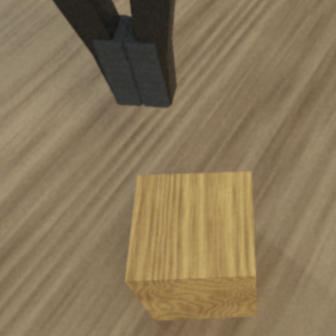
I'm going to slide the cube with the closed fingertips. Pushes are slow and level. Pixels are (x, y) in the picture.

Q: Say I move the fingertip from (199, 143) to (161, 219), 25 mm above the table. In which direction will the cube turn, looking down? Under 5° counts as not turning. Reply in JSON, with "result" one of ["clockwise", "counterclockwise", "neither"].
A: {"result": "counterclockwise"}

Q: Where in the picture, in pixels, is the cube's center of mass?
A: (200, 249)

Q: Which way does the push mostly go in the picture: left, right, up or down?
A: down
